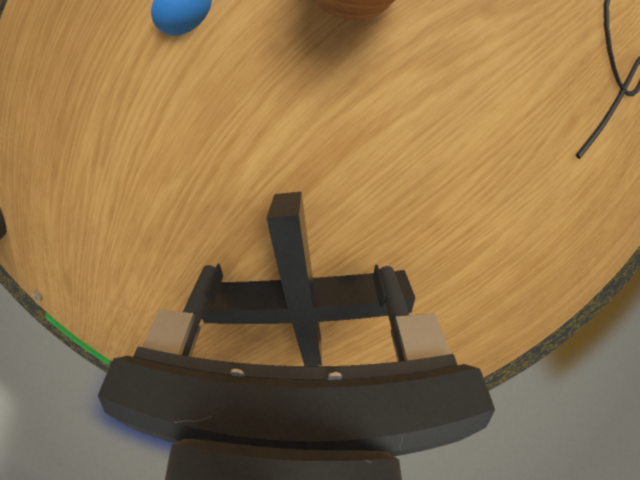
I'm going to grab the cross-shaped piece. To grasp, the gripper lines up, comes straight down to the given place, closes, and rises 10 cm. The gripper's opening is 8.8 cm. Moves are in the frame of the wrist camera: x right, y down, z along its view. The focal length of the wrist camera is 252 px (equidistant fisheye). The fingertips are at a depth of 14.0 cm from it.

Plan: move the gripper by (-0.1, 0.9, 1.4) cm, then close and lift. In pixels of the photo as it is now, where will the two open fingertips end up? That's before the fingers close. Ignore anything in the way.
(229, 281) and (367, 282)

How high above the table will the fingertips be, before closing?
3.5 cm

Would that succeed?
No.
